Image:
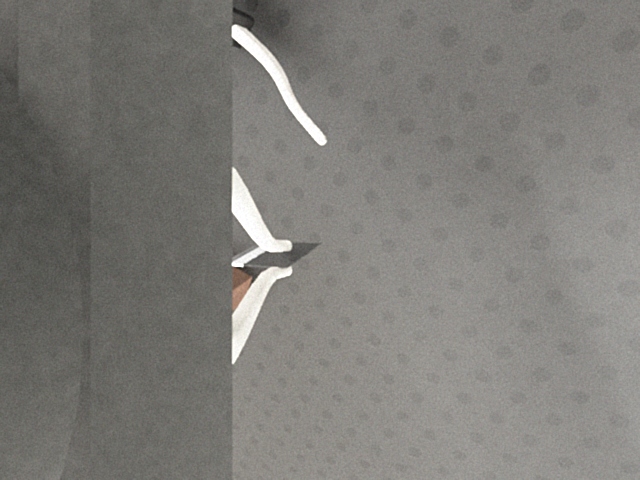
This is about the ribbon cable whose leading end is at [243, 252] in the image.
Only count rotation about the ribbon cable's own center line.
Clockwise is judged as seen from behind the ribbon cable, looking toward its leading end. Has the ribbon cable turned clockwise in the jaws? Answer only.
No
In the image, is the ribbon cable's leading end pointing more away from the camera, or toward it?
Away
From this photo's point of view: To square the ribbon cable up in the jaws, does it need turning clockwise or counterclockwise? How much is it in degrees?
20° clockwise
